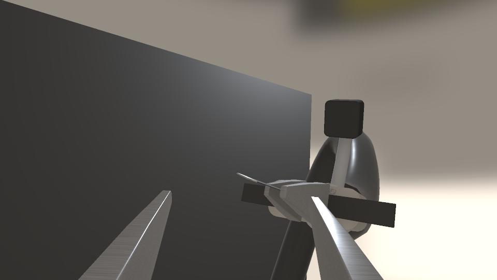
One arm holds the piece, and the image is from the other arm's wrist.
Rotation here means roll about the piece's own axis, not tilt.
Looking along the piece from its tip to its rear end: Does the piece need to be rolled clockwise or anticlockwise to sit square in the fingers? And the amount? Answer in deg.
Anticlockwise, 15.5°
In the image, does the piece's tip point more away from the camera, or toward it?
Toward
